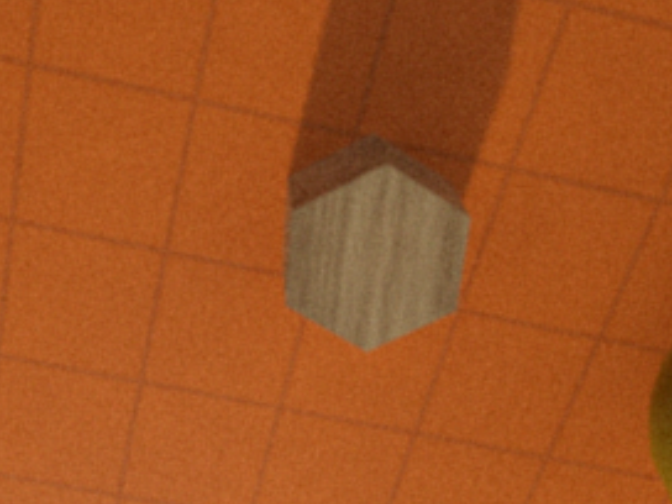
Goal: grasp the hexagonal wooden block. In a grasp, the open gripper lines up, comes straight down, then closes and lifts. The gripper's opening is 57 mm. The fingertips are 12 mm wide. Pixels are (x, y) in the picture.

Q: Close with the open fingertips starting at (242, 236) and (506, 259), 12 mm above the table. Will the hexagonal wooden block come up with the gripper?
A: Yes.
